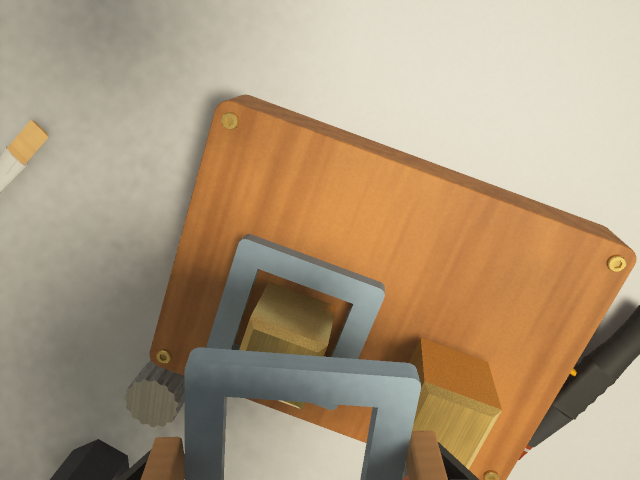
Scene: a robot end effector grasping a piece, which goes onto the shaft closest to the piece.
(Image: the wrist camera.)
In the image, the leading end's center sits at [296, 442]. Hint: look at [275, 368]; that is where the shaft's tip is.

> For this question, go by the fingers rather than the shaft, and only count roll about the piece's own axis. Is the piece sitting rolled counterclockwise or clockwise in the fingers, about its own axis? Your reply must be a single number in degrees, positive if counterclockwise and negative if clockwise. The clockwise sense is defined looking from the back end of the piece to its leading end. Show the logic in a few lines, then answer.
Across its leading end, its midline runs from [189, 434] to [400, 449]
Square in the fingers, that would run from [190, 444] to [402, 439]
So it's rolled about 7° clockwise
=> -7
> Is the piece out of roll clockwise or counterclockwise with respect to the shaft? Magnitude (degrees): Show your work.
Across its leading end, its midline runs from [189, 434] to [400, 449]
Matched to the shaft, that would run from [192, 416] to [394, 466]
So it's rolled about 13° counterclockwise
=> Counterclockwise, 13 deg
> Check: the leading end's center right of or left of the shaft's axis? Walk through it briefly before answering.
Leading end at [296, 442], shaft at [275, 368]
Gap along the axis ≈ 32.0 mm
Pushed straight on, it lands at [314, 366]
Its miss has a component of 37.0 px right
Scale that way ≈ 3.57 px/mm
Offset = 37.0 / 3.57 = 10.4 mm
=> Right
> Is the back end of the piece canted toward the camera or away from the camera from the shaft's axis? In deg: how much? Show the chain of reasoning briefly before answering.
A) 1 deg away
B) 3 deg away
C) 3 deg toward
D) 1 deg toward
Leading end at [296, 442]
10 mm back along its center line: [294, 477]
If it were straight, that would be at [288, 473]
The difference has a component of 1.8 px away from the camera
At about 3.8 px/mm, that's 1.8 / 3.8 = 0.5 mm
Its back end leans asin(0.5 / 10) = 3° that way, so its leading end points toward the camera
=> B
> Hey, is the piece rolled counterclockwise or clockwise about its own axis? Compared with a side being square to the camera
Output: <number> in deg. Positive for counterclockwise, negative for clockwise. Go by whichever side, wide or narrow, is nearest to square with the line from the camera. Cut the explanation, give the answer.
-3
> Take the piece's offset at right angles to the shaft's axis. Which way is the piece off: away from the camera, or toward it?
toward
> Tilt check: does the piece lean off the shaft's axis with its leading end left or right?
Left
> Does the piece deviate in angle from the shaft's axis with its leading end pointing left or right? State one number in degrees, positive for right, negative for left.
-9
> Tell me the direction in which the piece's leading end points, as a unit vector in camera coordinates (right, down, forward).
[-0.01, -0.41, 0.91]
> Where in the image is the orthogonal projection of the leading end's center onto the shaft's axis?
[247, 443]
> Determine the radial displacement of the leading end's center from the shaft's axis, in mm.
11.3 mm
